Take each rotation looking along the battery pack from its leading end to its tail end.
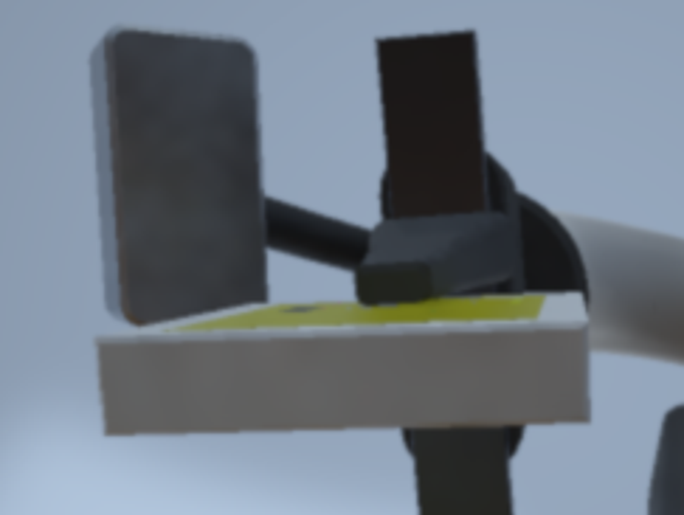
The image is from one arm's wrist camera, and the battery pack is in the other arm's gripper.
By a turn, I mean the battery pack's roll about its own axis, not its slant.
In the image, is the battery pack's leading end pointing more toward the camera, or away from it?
Toward
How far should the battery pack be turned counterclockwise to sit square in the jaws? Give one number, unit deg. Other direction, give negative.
2
